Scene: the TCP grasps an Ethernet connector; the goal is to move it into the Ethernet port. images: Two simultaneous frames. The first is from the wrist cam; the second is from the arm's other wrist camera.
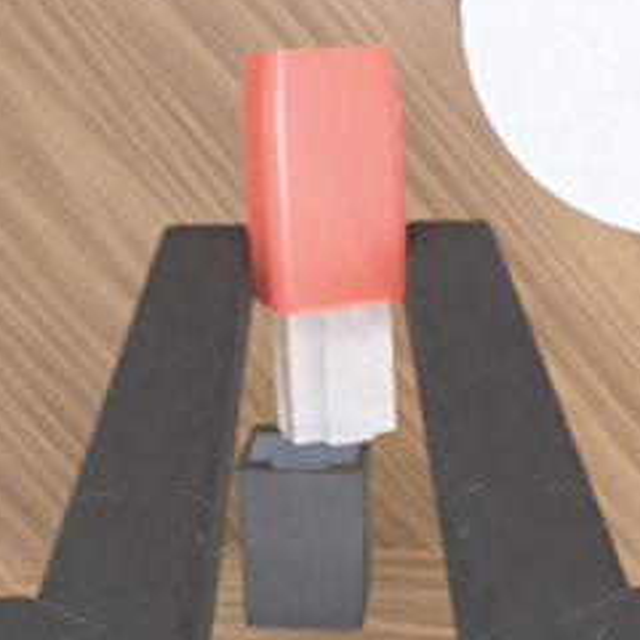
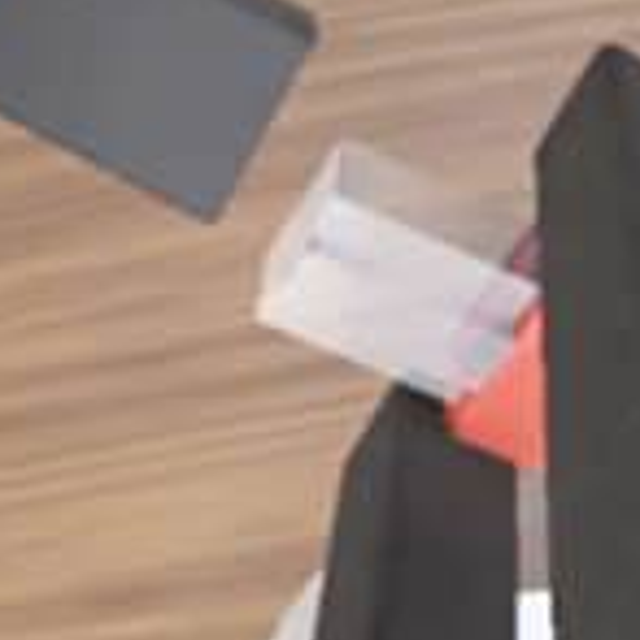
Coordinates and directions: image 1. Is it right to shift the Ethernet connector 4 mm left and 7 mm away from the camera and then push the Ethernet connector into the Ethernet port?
No. Tilt the Ethernet connector's tail end 7° towards the camera, pivoting on its tip. Twist it 24° clockwise, as seen from its tail end. Then make that move, and slide it straight in.
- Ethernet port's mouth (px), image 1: [305, 447]
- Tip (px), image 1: [336, 430]
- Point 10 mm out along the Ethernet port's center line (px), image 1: [302, 368]
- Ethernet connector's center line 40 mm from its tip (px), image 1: [317, 72]
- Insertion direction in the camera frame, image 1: [0.03, 0.97, 0.23]
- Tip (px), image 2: [298, 227]
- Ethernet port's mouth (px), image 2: [265, 117]
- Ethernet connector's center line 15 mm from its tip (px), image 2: [498, 315]
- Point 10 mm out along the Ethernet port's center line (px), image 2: [395, 186]
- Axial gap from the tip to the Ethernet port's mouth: 5 mm
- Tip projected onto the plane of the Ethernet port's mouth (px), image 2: [232, 192]
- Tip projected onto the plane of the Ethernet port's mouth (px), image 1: [337, 470]

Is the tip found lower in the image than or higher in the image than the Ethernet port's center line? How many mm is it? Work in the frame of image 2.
Lower, 5 mm

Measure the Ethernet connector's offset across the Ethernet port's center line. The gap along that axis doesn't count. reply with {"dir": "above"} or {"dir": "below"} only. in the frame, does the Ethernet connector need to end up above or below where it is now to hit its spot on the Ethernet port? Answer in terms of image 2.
{"dir": "above"}

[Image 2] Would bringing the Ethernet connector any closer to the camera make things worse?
Yes
